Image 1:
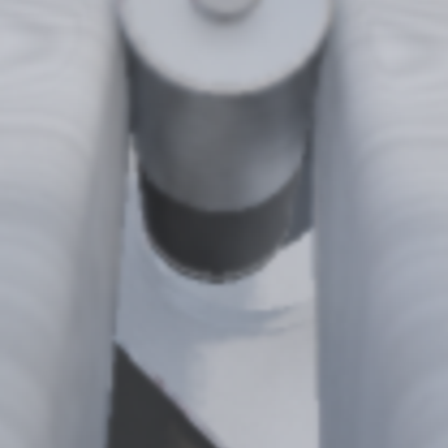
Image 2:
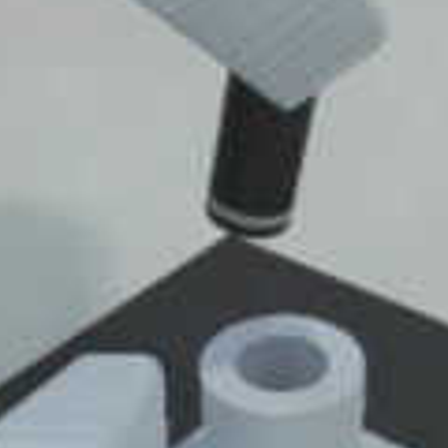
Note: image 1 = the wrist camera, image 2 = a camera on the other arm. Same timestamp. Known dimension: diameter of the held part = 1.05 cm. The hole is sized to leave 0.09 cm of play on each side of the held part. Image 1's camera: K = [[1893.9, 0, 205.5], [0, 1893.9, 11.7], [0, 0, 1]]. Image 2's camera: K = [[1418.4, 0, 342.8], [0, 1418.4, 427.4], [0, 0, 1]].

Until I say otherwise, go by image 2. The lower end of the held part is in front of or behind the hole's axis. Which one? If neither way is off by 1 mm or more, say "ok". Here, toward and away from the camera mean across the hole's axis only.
Behind
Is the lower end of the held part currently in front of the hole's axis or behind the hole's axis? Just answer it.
Behind
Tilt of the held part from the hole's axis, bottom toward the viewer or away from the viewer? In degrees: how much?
0°
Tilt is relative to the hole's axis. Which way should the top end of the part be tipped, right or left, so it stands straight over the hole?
It should be tipped left.
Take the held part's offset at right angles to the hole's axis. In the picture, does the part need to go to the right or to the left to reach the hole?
It needs to go to the right.
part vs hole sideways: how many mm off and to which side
3.8 mm, left
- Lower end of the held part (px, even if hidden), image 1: [216, 210]
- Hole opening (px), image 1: [255, 177]
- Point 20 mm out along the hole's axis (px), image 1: [260, 161]
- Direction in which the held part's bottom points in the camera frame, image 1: [-0.01, 0.34, 0.94]
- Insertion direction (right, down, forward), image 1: [0.01, 0.14, 0.99]
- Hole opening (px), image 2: [282, 362]
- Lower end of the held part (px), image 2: [247, 217]
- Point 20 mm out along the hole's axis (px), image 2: [278, 229]
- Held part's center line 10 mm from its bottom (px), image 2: [261, 144]
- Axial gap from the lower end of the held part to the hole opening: 2.01 cm
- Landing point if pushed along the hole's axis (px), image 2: [252, 351]
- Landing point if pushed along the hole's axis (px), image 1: [217, 220]
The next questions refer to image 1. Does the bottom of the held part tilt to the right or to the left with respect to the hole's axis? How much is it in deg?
1° left
